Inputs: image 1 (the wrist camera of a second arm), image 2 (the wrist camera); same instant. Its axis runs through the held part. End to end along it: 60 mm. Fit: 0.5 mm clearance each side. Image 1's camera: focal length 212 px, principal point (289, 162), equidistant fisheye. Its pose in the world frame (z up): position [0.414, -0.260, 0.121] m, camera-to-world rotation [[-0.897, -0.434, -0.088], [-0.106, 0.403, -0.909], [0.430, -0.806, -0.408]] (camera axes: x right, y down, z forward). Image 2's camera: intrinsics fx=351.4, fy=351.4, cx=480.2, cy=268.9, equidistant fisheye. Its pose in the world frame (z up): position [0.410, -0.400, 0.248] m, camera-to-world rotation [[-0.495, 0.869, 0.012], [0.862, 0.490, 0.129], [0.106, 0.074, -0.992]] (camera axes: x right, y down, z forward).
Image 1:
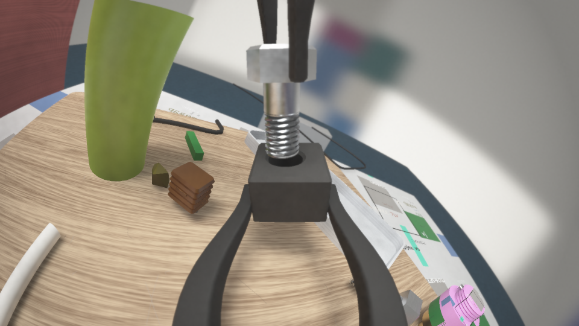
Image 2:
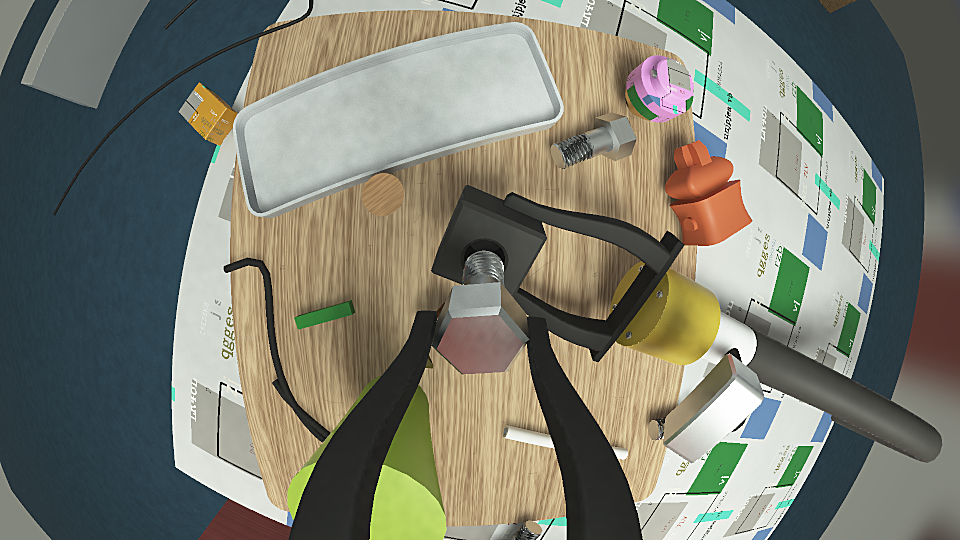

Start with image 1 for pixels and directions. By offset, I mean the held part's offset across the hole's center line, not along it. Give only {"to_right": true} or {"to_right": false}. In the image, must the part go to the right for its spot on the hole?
{"to_right": true}
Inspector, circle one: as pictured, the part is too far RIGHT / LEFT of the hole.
Left
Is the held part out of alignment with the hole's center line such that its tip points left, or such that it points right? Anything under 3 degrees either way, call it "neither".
neither
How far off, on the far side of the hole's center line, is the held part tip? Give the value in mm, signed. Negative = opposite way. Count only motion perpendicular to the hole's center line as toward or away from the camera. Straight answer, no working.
-0.7
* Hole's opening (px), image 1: (285, 156)
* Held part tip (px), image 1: (282, 151)
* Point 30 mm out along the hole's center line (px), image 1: (285, 107)
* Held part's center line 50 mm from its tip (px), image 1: (281, 64)
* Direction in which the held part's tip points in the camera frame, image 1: [0.00, 0.87, 0.49]
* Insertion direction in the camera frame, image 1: [0.00, 0.87, 0.49]
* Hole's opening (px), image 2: (484, 260)
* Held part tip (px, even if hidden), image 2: (484, 267)
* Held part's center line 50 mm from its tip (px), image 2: (480, 329)
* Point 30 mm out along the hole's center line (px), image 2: (482, 291)
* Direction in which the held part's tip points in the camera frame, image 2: [0.04, -0.48, 0.88]
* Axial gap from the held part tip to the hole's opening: 3.6 mm
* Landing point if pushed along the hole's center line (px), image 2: (484, 263)
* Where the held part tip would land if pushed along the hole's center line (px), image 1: (282, 157)
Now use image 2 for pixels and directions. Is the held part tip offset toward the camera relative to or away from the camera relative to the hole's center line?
Away
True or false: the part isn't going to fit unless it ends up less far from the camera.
True
